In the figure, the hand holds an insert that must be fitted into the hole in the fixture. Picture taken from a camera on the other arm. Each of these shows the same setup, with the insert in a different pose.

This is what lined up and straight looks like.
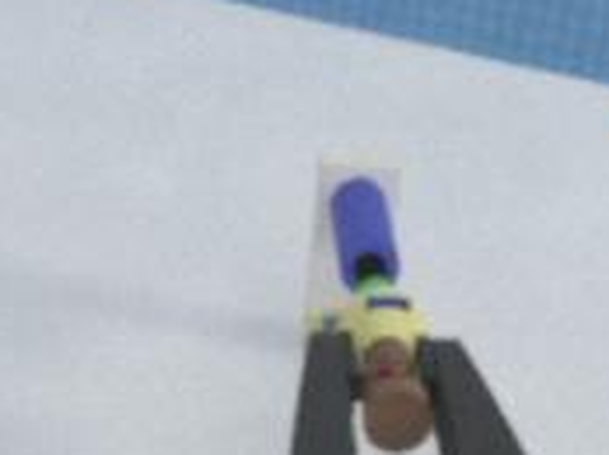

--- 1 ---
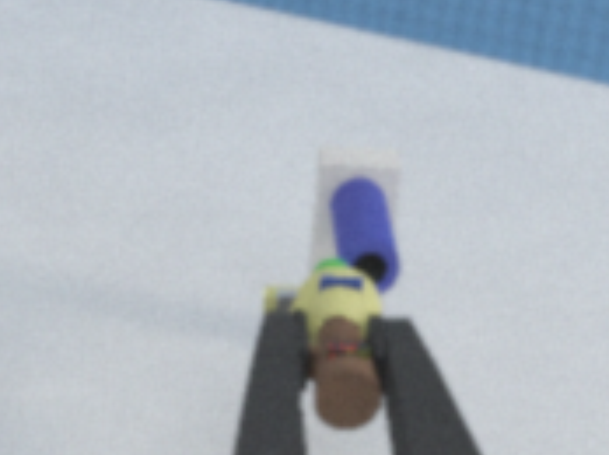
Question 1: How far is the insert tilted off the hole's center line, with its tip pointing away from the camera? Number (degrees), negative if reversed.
-1

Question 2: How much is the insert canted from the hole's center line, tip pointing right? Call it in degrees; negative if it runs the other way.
0
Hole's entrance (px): (369, 269)

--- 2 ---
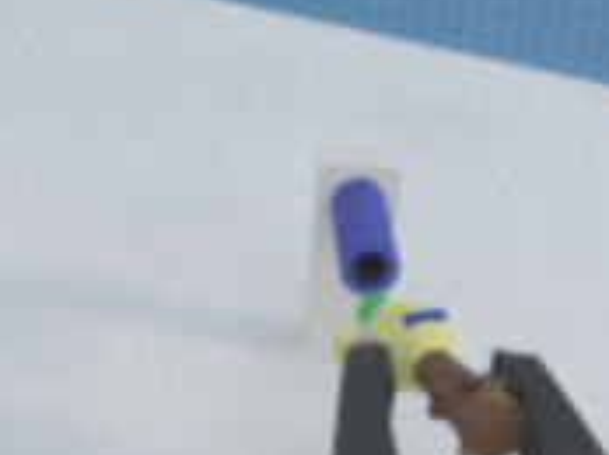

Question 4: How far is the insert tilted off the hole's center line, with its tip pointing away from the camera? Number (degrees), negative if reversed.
-6

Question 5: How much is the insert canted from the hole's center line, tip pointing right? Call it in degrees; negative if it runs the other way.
-22
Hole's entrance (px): (369, 269)
